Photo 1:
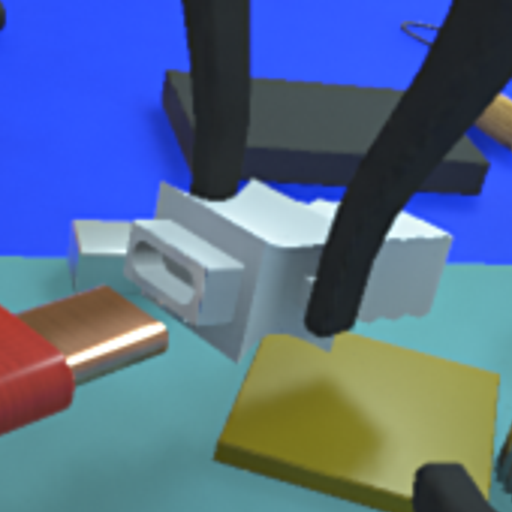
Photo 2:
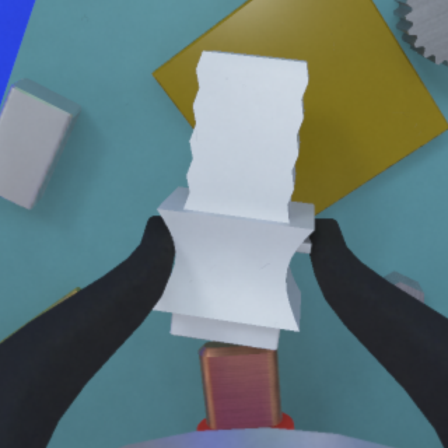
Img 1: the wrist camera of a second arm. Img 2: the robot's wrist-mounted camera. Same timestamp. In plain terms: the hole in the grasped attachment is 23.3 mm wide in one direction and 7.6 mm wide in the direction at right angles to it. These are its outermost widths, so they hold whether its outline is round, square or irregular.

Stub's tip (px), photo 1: (137, 316)
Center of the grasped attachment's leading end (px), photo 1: (162, 272)
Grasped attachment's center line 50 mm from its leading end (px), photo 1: (336, 261)
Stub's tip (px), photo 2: (237, 342)
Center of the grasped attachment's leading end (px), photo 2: (225, 332)
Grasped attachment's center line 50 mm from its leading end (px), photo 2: (246, 152)
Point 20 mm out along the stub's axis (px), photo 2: (231, 280)
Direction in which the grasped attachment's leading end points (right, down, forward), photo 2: [-0.10, 0.96, 0.26]
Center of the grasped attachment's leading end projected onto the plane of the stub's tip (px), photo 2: (228, 357)
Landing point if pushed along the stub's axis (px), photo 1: (134, 281)
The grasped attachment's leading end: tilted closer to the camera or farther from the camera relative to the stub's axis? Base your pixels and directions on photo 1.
Farther
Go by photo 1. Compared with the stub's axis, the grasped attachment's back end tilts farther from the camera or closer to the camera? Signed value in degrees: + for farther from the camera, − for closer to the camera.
-4
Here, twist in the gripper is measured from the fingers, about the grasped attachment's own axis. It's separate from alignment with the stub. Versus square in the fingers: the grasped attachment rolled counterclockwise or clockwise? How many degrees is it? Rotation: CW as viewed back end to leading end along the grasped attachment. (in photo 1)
Clockwise, 6 degrees
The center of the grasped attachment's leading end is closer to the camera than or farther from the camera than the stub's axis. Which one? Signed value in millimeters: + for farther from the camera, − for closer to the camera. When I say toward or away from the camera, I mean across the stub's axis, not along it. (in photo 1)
-2.8
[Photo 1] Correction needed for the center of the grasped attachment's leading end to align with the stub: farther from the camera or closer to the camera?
Farther
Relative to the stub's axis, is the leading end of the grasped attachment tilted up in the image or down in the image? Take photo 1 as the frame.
Up
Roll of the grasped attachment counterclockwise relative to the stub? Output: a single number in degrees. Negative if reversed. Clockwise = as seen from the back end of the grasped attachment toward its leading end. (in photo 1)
-6
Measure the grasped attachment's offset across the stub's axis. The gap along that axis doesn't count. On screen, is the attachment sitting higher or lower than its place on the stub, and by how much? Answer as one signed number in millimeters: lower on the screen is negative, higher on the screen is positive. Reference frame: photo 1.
+7.2 mm
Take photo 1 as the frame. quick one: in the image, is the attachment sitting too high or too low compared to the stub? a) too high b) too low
a
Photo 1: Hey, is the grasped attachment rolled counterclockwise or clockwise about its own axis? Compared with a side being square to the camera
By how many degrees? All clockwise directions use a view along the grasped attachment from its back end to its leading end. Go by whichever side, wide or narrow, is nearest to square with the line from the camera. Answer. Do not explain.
Counterclockwise, 24 degrees
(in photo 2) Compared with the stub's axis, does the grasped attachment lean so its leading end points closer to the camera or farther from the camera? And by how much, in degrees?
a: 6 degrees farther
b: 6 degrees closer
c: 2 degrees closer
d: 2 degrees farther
b
